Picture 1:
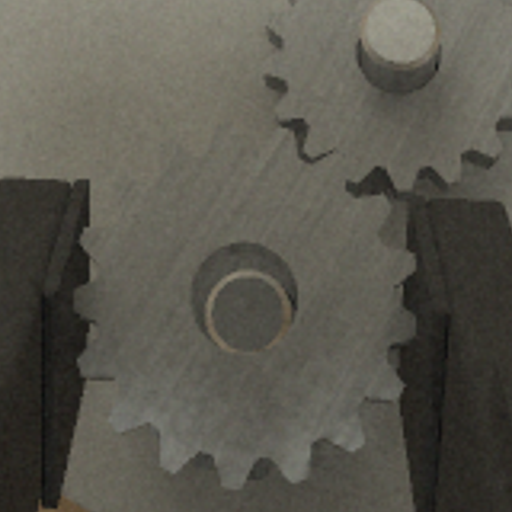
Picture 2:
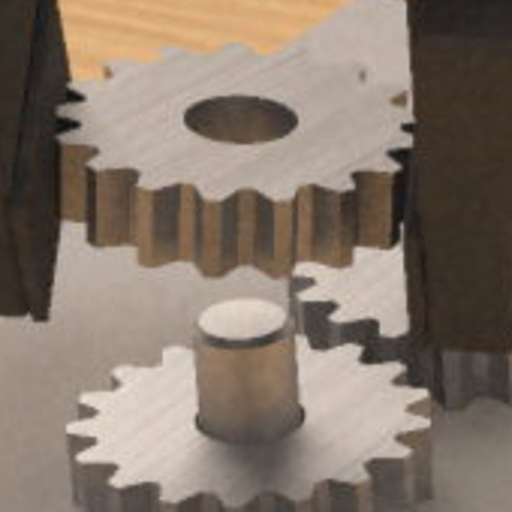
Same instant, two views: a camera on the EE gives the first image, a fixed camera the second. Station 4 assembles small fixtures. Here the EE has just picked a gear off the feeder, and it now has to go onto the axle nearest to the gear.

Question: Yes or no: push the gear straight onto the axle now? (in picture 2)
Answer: No. Tilt the gear's upper end 5° left, pivoting on its lower end. Shift the gear 1 mm left. Then guide it straight on.
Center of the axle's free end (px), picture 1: (247, 313)
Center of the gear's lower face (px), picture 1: (243, 305)
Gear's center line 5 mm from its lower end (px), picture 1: (244, 300)
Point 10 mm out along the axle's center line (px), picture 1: (239, 304)
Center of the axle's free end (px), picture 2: (242, 318)
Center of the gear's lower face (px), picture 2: (239, 196)
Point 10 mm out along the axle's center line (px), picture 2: (234, 216)
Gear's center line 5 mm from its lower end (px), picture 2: (240, 144)
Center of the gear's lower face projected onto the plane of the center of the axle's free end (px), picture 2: (248, 320)
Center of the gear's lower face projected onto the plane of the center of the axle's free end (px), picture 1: (253, 317)

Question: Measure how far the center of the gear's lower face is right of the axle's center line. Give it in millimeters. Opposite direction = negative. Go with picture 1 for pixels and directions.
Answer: 1
